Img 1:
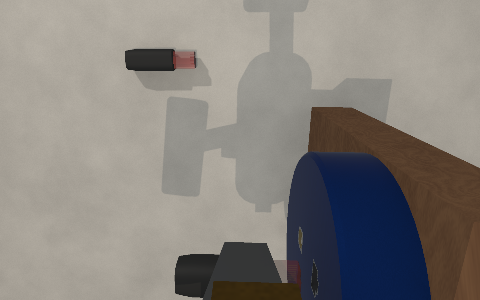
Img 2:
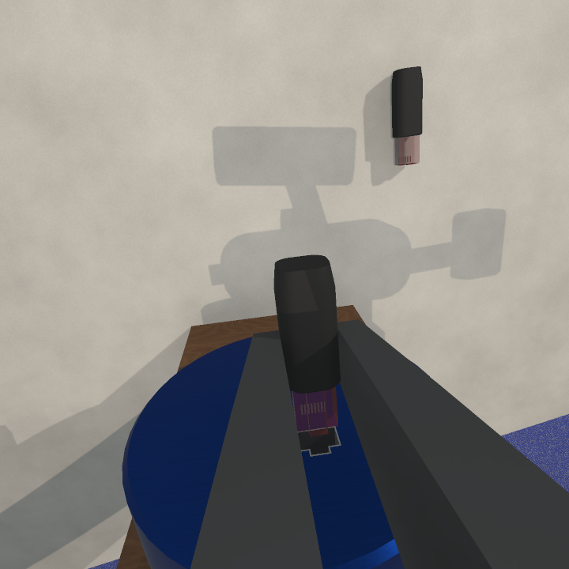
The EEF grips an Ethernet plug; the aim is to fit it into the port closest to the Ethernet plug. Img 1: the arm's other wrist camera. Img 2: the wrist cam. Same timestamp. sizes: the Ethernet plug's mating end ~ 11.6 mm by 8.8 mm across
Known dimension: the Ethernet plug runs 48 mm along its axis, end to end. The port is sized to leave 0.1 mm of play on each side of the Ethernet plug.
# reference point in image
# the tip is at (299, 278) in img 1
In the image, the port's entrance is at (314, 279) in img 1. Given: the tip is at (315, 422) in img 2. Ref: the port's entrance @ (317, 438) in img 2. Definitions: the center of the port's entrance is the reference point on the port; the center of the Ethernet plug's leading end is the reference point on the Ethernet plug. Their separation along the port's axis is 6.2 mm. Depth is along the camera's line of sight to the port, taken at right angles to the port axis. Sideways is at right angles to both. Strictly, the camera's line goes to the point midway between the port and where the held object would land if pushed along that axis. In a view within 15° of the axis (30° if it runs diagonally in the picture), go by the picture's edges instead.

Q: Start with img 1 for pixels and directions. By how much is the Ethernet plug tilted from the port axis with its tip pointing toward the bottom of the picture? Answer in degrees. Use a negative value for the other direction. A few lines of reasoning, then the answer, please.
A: Tip at (299, 278)
30 mm back along its center line: (223, 276)
If it were straight, that would be at (223, 277)
The difference has a component of 1.1 px toward the top of the picture
At about 2.72 px/mm, that's 1.1 / 2.72 = 0.4 mm
Its tail end leans asin(0.4 / 30) = 1° that way, so its tip points toward the bottom of the picture
So: 1
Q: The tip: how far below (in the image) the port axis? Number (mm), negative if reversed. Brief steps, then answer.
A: Tip at (299, 278), port at (314, 279)
Gap along the axis ≈ 6.2 mm
Pushed straight in, it lands at (314, 278)
Its miss has a component of 0.2 px toward the top of the picture
Scale that way ≈ 2.73 px/mm
Offset = 0.2 / 2.73 = 0.1 mm
So: -0.1
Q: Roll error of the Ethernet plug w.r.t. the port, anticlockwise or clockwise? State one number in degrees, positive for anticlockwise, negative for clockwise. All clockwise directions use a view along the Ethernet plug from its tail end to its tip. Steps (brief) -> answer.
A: Across its tip, its midline runs from (297, 290) to (300, 266)
Matched to the port, that would run from (297, 290) to (300, 266)
So it's rolled about 0°
So: 0
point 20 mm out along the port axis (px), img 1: (264, 278)
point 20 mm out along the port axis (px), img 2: (312, 382)
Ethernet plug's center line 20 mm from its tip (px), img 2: (310, 362)
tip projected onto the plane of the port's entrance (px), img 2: (317, 438)
